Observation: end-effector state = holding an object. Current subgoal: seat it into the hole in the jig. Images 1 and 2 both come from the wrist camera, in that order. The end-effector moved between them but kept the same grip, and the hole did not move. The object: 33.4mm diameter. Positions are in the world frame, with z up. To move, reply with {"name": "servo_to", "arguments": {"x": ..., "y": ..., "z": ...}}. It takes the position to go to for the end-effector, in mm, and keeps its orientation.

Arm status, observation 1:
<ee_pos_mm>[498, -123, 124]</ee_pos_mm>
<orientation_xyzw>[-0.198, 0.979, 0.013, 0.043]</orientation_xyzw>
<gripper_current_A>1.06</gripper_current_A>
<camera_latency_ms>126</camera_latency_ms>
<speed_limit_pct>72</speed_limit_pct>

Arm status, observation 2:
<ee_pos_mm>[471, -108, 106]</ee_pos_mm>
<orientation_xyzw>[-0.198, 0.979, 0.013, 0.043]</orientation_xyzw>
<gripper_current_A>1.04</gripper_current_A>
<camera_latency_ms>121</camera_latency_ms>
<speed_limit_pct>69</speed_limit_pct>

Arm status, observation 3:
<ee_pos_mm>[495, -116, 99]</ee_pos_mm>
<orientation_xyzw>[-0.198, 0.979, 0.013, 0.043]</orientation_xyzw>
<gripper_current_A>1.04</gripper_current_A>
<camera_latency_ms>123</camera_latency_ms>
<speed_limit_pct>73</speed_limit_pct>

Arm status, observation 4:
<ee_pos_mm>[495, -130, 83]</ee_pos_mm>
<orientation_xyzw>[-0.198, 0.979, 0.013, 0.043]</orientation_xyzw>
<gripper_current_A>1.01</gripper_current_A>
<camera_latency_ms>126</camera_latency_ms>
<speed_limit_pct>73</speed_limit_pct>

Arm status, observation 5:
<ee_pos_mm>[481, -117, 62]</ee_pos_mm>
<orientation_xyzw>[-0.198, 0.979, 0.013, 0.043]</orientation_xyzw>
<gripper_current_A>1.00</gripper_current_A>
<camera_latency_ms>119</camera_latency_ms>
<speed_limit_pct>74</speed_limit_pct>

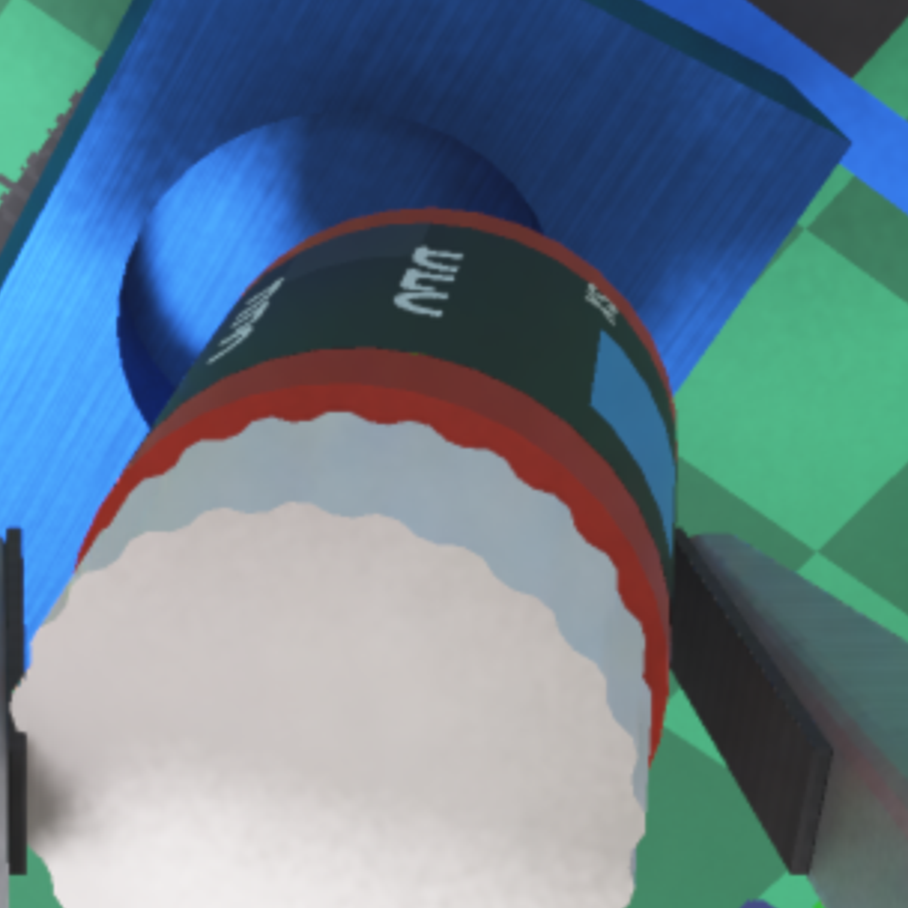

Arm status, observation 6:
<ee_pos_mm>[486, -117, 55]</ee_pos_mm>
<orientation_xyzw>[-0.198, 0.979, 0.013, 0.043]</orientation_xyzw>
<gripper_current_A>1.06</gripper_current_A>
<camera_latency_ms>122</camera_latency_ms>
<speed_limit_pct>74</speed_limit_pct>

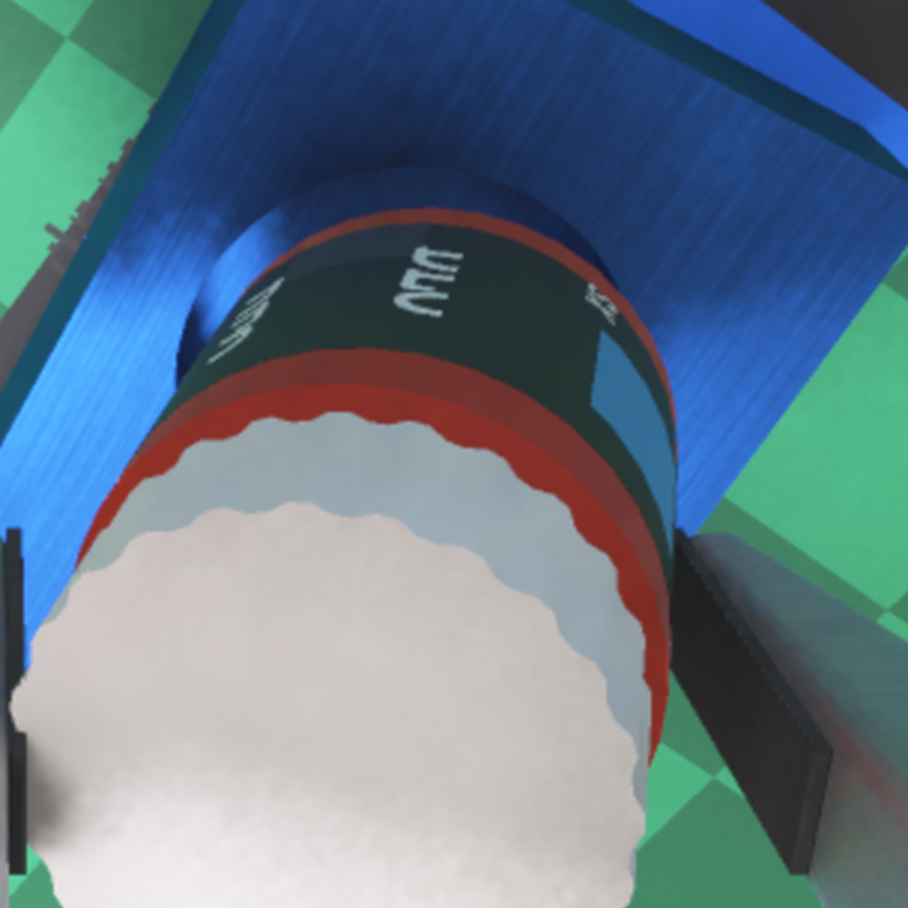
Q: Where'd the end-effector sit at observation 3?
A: [495, -116, 99]
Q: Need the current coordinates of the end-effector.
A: [486, -117, 55]
